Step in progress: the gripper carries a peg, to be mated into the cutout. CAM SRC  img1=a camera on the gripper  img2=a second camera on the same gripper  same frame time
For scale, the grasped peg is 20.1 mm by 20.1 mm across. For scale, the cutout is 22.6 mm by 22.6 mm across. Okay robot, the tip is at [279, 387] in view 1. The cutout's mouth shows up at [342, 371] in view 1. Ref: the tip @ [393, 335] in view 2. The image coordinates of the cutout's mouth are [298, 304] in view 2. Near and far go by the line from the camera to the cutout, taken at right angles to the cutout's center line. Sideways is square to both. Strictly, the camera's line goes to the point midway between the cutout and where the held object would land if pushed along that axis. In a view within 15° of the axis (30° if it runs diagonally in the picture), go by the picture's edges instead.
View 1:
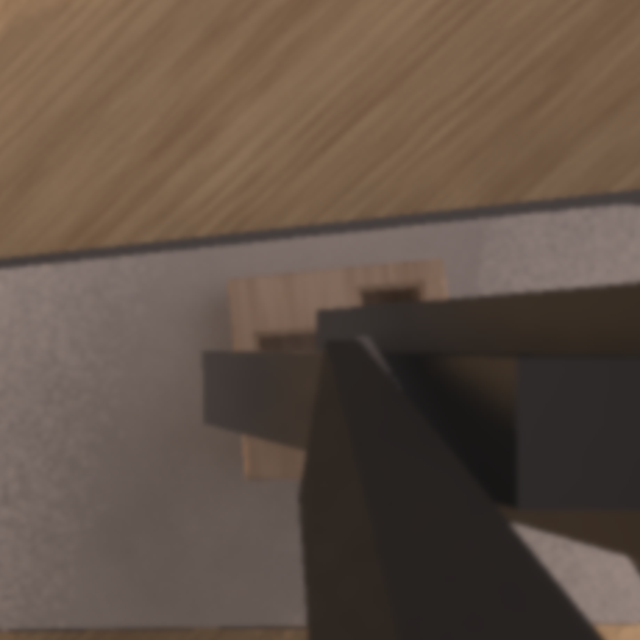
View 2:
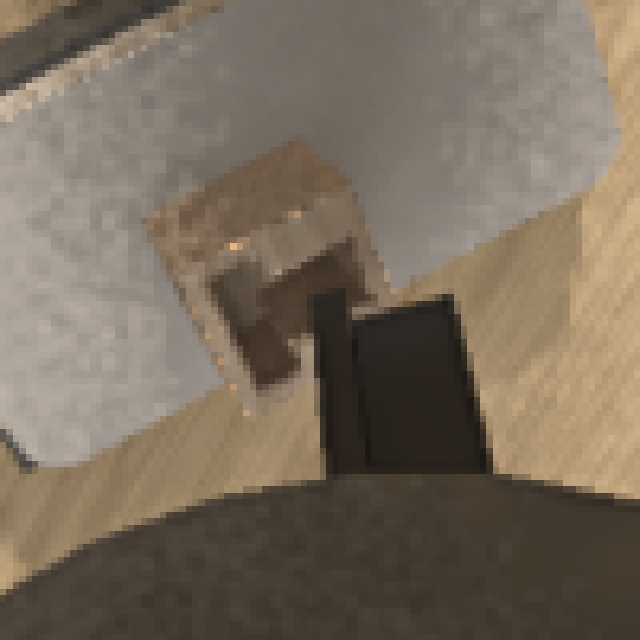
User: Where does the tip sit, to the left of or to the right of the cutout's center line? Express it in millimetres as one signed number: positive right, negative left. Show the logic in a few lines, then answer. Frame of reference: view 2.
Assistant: Tip at [393, 335], cutout at [298, 304]
Gap along the axis ≈ 20.7 mm
Pushed straight in, it lands at [342, 277]
Its miss has a component of 51.0 px right
Scale that way ≈ 6.39 px/mm
Offset = 51.0 / 6.39 = 8.0 mm
Final answer: 8.0

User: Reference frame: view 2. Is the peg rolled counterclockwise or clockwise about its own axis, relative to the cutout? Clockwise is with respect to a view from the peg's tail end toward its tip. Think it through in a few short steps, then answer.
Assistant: Across its tip, its midline runs from [326, 352] to [460, 318]
Matched to the cutout, that would run from [328, 357] to [459, 313]
So it's rolled about 5° clockwise
Final answer: clockwise

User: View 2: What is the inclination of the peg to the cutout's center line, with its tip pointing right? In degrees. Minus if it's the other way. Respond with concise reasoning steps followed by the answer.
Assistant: Tip at [393, 335]
20 mm back along its center line: [407, 418]
If it were straight, that would be at [450, 400]
The difference has a component of 44.7 px left
At about 7.43 px/mm, that's 44.7 / 7.43 = 6.0 mm
Its tail end leans asin(6.0 / 20) = 17° that way, so its tip points right
Final answer: 17
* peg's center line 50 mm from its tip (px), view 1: [439, 405]
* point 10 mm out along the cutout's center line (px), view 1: [343, 374]
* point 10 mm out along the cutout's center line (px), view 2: [320, 332]
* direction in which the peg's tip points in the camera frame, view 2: [-0.12, -0.65, 0.75]
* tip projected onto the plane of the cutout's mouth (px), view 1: [285, 380]

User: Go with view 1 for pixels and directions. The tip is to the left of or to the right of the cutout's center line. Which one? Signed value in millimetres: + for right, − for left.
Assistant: -8.0

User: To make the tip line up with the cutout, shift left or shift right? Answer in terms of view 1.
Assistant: right

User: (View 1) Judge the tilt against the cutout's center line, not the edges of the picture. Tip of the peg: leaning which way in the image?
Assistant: Left

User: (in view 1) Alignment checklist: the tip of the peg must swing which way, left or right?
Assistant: right
